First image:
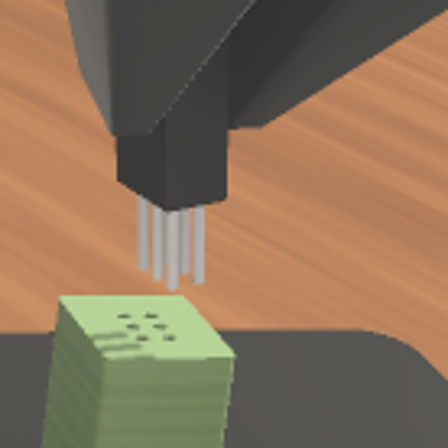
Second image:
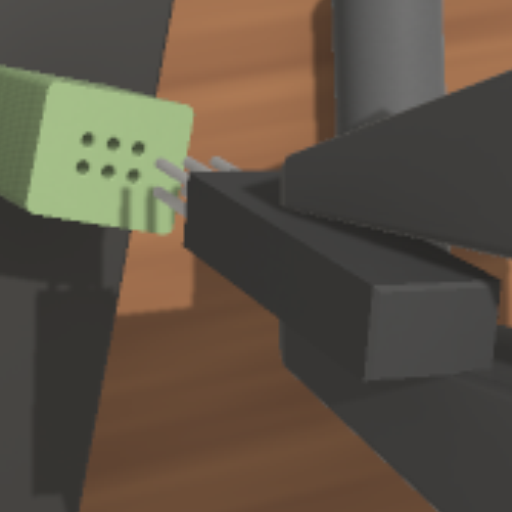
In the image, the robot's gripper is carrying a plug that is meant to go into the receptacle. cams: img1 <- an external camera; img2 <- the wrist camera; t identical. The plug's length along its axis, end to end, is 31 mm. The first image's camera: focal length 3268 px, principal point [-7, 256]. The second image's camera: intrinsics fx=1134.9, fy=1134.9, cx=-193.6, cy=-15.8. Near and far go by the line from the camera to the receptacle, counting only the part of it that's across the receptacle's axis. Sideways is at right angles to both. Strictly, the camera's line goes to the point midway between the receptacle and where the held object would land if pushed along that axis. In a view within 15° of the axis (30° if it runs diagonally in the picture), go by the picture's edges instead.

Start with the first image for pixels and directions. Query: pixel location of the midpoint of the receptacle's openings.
[145, 326]
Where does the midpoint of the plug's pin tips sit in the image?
[170, 275]
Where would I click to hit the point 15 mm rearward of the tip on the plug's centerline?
[171, 112]
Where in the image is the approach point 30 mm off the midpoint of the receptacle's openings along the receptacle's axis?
[187, 1]
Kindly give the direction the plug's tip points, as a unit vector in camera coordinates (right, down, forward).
[0.02, 0.93, 0.37]
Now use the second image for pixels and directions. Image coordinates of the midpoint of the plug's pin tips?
[186, 176]
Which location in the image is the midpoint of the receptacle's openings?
[111, 158]
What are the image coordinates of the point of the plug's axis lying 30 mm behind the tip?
[429, 328]
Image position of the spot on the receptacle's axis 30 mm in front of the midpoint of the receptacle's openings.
[321, 239]
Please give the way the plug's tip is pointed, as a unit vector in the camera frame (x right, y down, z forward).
[-0.16, -0.14, 0.98]
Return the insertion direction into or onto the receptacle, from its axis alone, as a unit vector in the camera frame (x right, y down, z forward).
[-0.19, -0.02, 0.98]
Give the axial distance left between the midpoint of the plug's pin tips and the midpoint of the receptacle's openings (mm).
6.4 mm
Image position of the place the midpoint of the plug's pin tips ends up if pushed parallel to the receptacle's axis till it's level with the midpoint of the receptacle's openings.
[150, 163]
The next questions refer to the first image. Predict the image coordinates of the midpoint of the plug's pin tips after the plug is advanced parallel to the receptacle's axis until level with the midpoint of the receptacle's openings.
[161, 343]
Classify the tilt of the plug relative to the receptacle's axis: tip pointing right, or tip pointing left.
right
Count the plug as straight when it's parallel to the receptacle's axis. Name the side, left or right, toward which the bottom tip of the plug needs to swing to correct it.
left
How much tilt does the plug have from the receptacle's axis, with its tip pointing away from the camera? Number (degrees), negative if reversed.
+2
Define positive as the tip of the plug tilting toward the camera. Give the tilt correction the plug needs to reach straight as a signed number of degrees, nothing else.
2
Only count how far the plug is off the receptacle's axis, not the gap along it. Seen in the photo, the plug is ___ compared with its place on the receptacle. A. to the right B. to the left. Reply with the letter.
A
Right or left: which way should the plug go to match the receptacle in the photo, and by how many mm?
Left, 1.6 mm
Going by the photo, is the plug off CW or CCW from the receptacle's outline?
It's off 11° CCW.
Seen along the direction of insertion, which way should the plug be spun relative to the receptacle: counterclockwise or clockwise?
It should be spun clockwise.
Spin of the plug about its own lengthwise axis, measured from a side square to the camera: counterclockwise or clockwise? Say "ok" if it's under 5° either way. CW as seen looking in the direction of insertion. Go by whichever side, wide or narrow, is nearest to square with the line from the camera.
counterclockwise
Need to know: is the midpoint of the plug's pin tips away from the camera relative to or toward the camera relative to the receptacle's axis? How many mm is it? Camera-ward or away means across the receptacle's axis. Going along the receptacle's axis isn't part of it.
toward, 3.6 mm
